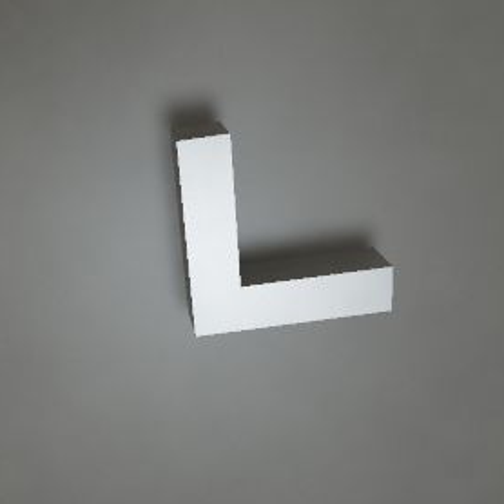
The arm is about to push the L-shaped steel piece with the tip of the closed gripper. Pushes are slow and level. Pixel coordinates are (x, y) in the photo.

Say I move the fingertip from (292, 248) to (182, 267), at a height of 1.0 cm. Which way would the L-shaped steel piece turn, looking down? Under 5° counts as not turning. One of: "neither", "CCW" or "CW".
neither
